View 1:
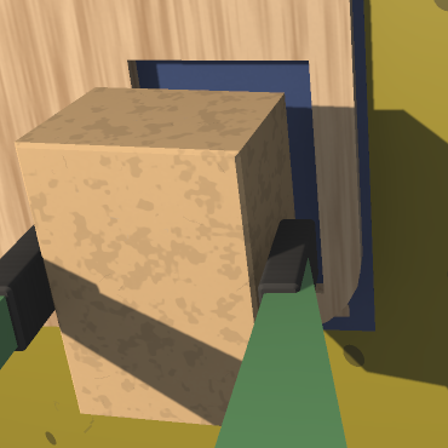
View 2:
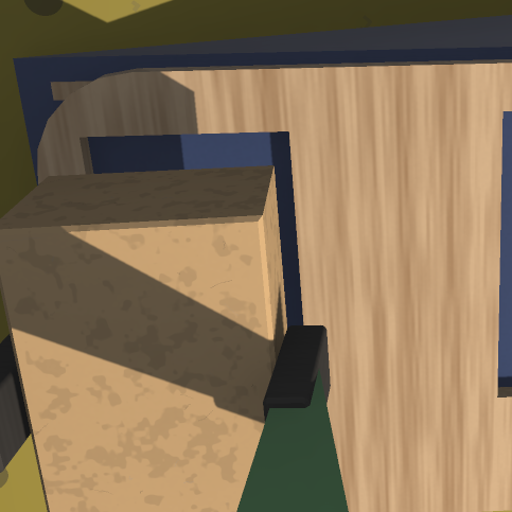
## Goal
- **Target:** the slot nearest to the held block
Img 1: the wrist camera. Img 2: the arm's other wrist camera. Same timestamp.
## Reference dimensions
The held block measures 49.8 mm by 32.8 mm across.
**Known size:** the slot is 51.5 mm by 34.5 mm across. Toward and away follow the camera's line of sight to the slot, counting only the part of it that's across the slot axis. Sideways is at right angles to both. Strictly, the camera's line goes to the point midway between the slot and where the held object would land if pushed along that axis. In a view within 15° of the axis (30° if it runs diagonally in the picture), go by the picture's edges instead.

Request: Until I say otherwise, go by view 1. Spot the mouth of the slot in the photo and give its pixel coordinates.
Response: (231, 183)
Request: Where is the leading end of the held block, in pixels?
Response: (207, 218)
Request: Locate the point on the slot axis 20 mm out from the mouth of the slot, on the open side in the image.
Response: (198, 237)
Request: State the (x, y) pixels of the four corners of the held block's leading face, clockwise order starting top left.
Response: (101, 89), (282, 94), (302, 333), (145, 321)
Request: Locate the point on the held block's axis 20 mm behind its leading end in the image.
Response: (158, 286)
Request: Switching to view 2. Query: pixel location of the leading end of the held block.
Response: (182, 318)
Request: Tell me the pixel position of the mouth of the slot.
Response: (201, 274)
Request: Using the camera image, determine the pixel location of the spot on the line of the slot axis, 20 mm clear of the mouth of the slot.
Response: (173, 330)
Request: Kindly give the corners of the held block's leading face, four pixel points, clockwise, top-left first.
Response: (54, 178), (270, 168), (293, 437), (103, 453)
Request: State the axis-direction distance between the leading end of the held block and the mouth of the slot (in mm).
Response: 15 mm
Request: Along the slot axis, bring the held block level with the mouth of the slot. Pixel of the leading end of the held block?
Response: (202, 278)
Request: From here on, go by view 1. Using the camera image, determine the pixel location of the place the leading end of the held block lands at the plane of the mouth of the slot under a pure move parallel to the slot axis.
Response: (231, 180)
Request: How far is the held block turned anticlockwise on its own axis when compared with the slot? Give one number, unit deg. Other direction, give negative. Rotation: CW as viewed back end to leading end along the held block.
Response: 0.0
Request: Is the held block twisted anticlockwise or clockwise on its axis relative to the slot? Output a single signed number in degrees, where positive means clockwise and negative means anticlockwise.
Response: 0.0
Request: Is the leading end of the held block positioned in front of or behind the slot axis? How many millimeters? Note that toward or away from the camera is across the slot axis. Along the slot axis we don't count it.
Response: in front, 1 mm
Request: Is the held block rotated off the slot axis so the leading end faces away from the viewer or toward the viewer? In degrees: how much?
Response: toward, 2.7°
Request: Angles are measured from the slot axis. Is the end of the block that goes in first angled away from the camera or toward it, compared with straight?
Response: toward
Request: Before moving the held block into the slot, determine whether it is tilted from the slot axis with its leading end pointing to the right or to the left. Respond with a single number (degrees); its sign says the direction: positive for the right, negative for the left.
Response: +2.6
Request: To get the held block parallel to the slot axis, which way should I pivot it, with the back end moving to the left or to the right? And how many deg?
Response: right, 2.6°
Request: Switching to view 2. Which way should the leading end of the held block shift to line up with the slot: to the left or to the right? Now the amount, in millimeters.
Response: 0 mm
